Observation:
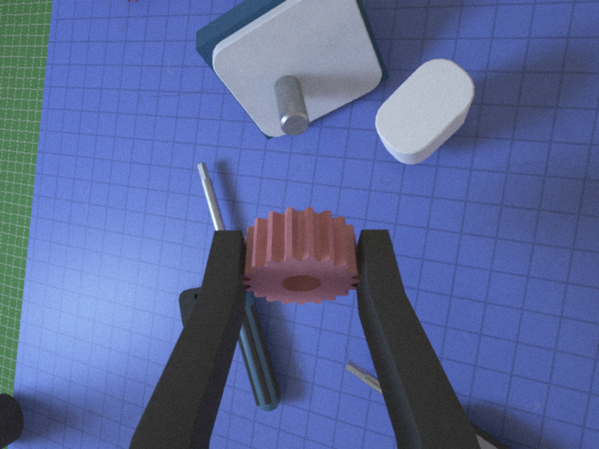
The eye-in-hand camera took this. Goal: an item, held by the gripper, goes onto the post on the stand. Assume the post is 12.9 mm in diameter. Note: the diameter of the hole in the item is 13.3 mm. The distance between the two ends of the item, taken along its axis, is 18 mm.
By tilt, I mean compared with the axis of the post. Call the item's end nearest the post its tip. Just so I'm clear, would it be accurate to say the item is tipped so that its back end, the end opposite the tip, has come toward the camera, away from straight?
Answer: No

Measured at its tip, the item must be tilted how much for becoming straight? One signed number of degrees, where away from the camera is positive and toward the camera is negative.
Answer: +3°

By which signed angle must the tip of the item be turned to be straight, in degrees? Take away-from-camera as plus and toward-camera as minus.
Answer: +3°

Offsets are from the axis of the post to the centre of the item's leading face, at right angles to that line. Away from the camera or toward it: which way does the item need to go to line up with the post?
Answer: toward

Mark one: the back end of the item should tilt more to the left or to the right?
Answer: right

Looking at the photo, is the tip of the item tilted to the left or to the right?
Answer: To the right.

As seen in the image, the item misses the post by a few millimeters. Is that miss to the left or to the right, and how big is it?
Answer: To the left, 6.2 mm
